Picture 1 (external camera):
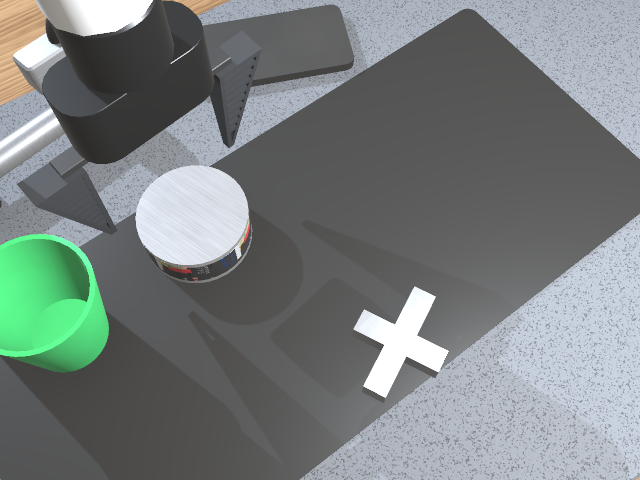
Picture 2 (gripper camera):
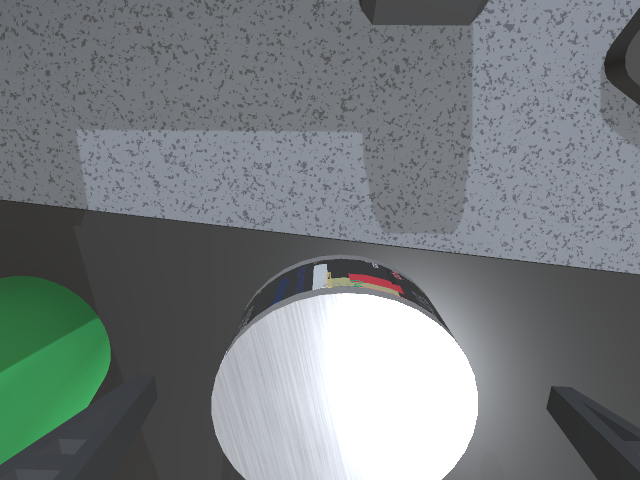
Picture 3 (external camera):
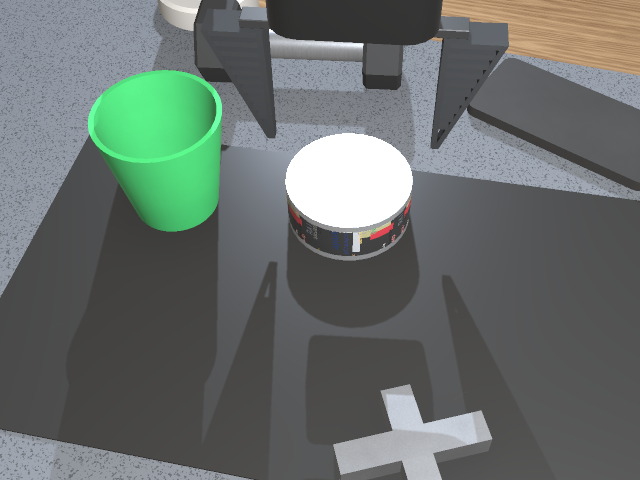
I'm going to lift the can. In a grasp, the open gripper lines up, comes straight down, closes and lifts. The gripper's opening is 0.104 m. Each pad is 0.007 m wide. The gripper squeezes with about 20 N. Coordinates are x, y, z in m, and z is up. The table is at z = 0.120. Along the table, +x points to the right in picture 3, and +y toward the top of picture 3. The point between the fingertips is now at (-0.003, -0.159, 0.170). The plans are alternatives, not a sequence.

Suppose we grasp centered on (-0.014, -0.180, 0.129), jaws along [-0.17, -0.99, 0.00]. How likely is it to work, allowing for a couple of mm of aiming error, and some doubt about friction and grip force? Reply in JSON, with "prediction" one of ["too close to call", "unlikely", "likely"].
{"prediction": "likely"}

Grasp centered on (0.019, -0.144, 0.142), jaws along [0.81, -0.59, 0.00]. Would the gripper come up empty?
Yes

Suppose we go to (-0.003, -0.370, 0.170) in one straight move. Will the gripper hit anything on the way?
No

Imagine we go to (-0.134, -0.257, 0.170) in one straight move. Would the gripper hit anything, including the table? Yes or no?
Yes

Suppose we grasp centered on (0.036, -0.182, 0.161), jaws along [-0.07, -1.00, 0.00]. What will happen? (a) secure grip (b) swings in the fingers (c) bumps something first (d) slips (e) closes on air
e

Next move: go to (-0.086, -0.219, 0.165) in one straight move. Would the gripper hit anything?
Yes
